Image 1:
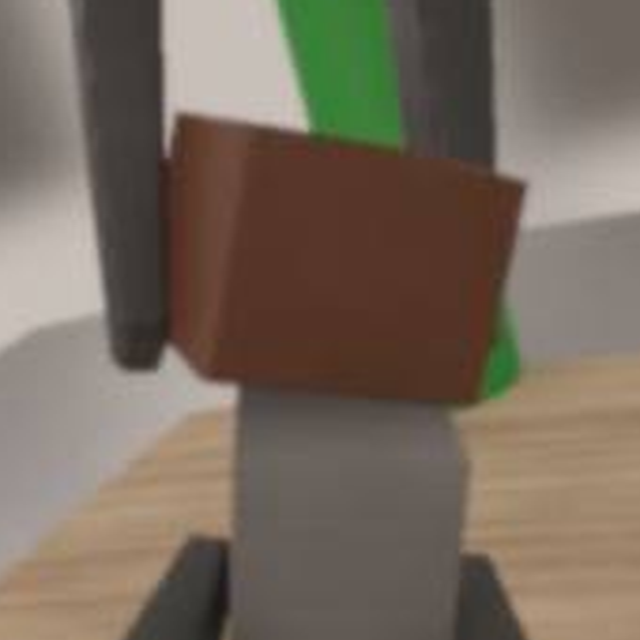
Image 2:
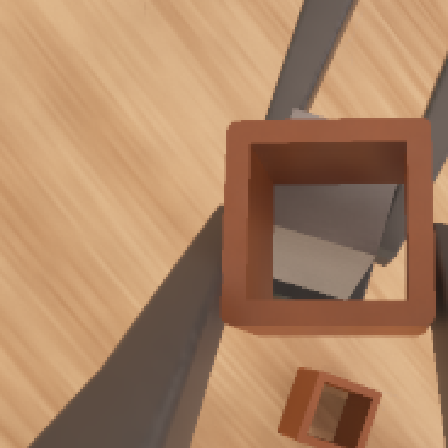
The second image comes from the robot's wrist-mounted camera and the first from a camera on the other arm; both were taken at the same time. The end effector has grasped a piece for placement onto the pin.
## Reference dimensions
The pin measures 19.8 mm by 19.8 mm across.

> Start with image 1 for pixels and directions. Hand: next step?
Swing the piece's back end 7° left and 4° towards the camera, pivoting on its leading end. Roll it 16° clockwise, as seen from its back end. Move the piece 4.6 mm right and 10.8 mm towards the camera. Then slide it straight on.
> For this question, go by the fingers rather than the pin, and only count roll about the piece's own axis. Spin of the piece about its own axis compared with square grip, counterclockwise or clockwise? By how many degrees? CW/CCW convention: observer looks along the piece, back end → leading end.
Counterclockwise, 5°
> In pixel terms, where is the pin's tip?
(345, 418)
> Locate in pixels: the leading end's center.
(300, 357)
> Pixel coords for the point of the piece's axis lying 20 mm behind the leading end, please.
(338, 156)
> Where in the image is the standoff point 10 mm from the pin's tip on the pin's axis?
(352, 310)
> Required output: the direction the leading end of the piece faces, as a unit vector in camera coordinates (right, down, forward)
[-0.19, 0.91, 0.37]
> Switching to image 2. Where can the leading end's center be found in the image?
(338, 248)
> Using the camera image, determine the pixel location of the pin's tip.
(334, 180)
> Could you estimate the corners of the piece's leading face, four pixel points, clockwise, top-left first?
(254, 165), (424, 163), (427, 336), (250, 336)
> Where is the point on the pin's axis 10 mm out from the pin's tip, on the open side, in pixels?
(338, 161)
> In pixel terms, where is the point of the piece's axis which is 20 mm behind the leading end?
(328, 221)
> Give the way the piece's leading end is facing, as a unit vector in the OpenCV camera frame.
[0.05, 0.22, 0.98]
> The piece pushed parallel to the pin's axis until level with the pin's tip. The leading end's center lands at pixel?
(337, 251)
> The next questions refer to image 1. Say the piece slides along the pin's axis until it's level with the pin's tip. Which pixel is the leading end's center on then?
(299, 379)
